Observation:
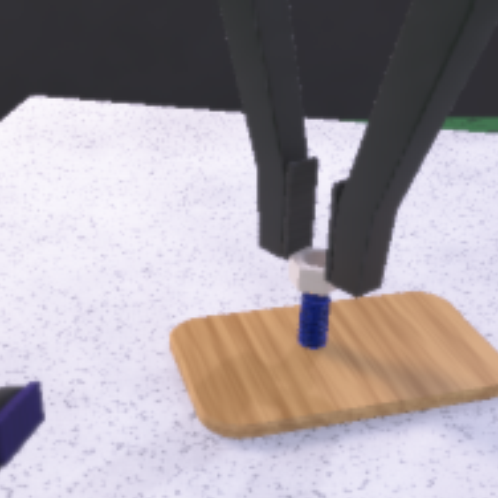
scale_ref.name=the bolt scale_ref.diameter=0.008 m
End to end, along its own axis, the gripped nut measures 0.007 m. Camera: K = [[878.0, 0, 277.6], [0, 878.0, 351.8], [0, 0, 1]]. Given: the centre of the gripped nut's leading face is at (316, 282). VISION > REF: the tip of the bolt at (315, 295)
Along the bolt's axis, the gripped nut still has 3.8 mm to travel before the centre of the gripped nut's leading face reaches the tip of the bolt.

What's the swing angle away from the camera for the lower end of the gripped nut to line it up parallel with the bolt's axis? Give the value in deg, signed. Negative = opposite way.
0
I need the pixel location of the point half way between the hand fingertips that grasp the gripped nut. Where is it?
(317, 266)
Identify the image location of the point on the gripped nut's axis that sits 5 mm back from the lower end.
(317, 265)
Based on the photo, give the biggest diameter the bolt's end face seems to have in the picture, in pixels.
29 px
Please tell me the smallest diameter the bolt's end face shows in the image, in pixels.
14 px
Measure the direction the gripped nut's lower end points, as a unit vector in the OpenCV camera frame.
[-0.05, 0.84, 0.54]
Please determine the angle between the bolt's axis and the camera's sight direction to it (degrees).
61°
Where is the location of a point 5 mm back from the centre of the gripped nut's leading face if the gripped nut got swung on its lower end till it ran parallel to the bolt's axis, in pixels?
(317, 265)
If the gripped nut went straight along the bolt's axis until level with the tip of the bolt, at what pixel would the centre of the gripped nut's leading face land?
(315, 295)
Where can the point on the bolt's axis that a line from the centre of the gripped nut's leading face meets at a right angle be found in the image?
(316, 283)
